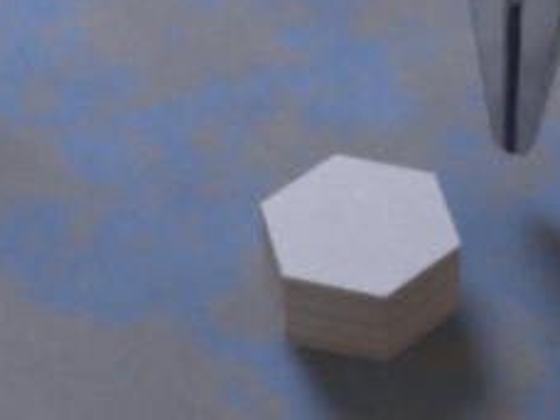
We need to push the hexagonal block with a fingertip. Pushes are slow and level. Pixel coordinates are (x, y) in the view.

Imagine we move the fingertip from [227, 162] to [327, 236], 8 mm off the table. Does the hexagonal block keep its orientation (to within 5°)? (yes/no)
yes
